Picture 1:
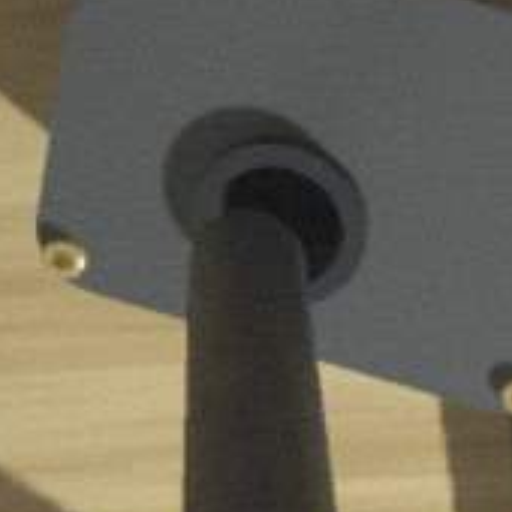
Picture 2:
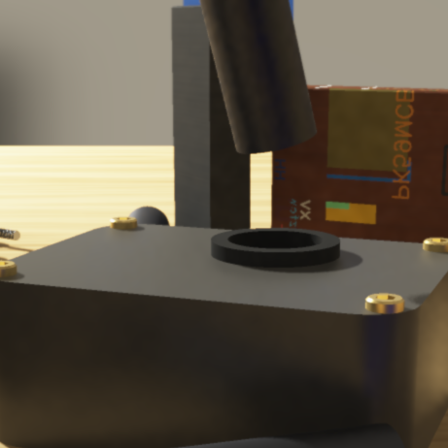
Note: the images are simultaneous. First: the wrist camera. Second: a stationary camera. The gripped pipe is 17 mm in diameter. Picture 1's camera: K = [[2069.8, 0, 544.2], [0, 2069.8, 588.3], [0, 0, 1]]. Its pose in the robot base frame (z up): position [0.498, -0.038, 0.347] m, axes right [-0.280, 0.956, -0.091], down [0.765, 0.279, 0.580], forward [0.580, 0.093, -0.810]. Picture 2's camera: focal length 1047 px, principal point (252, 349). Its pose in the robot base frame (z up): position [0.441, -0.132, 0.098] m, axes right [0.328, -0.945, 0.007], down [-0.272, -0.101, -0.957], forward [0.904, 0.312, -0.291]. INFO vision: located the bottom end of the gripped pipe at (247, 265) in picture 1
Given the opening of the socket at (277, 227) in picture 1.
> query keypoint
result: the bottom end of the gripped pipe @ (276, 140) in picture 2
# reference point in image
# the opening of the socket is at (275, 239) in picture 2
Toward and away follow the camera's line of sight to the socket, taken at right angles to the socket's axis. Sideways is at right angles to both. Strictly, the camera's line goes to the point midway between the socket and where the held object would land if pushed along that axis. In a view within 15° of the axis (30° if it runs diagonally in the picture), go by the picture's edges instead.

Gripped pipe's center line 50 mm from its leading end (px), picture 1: (253, 391)
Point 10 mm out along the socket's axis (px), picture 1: (265, 256)
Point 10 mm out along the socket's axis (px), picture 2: (276, 193)
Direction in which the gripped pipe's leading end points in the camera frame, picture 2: [0.23, 0.89, 0.40]
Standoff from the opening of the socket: 21.5 mm
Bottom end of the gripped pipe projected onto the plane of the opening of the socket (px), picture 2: (275, 243)
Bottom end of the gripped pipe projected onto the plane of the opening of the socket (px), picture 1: (275, 202)

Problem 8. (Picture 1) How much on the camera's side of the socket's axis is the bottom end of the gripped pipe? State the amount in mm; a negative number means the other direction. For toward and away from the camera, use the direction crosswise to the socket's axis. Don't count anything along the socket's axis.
3.8

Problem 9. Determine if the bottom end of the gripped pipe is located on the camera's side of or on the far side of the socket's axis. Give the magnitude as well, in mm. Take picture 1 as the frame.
Camera's side, 3.8 mm

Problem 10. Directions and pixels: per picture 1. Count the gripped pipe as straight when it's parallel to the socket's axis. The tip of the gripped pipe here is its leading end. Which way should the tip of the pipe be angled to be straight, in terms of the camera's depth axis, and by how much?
Toward the camera, 13°

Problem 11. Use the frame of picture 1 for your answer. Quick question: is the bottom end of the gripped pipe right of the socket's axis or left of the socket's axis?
Left

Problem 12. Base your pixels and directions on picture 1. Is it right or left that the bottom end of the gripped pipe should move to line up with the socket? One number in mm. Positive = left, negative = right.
-1.9

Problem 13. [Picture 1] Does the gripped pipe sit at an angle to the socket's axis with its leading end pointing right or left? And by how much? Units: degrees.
Left, 8 deg

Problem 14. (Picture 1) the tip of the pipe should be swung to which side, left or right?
right
